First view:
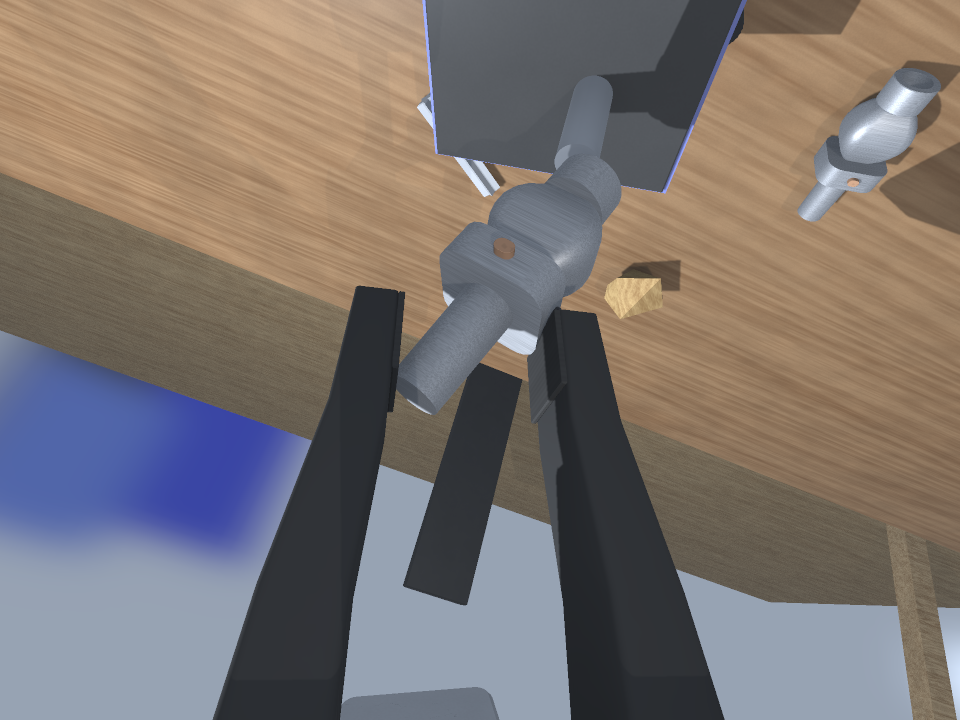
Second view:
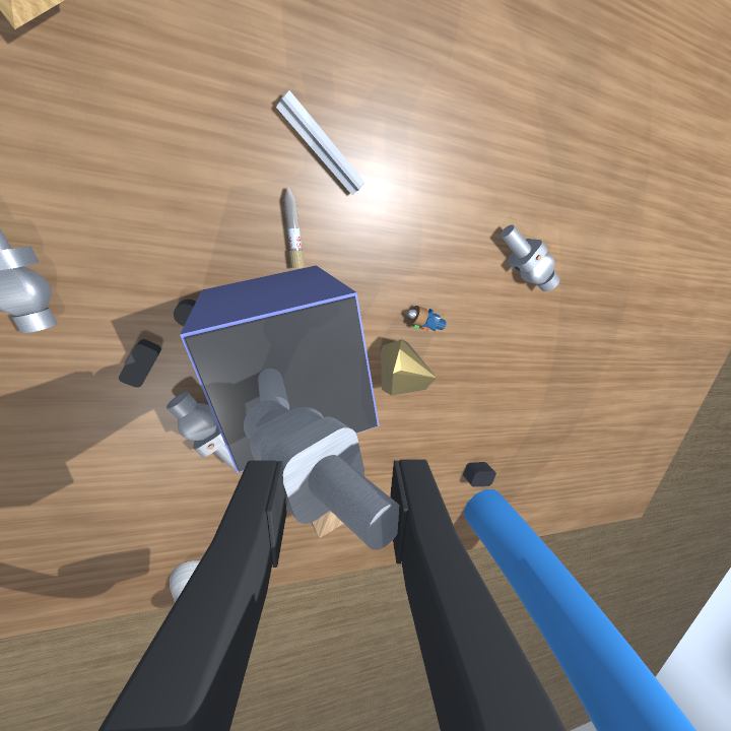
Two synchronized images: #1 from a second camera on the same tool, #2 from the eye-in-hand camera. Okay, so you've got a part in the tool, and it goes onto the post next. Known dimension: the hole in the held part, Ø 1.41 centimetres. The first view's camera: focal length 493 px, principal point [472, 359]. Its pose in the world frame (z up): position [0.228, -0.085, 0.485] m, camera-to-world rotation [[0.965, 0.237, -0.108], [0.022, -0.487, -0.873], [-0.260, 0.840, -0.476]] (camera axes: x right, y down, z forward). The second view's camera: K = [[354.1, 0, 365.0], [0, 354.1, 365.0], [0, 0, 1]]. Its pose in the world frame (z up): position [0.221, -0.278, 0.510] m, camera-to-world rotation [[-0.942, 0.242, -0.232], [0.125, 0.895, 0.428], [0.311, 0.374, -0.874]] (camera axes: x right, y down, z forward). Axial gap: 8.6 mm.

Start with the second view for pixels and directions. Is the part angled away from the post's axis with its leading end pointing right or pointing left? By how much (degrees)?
left, 20.2°
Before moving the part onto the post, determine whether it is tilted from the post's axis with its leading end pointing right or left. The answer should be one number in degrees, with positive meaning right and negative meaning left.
-20.2
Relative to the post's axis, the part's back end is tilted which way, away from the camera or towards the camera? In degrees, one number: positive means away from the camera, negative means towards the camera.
-4.1
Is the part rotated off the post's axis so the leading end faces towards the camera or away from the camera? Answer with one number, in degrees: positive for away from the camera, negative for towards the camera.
4.1
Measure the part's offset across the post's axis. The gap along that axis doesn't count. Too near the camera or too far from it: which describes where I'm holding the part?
Too far from it.
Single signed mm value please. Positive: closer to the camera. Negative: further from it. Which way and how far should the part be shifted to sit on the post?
0.6
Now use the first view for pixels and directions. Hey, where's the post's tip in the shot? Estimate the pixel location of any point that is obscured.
[576, 163]
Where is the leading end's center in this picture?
[589, 185]
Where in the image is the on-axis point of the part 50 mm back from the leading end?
[496, 295]
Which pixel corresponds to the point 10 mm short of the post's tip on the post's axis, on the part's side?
[570, 184]
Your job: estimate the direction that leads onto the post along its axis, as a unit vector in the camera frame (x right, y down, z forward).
[0.26, -0.84, 0.48]
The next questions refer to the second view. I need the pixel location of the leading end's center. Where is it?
[265, 421]
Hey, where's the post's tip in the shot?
[275, 409]
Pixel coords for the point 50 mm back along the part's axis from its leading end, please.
[321, 470]
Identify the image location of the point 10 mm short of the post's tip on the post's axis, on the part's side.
[277, 419]
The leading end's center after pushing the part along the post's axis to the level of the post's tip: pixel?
[264, 412]
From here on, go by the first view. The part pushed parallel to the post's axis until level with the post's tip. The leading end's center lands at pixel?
[593, 166]
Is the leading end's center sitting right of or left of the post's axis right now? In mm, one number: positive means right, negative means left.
5.6
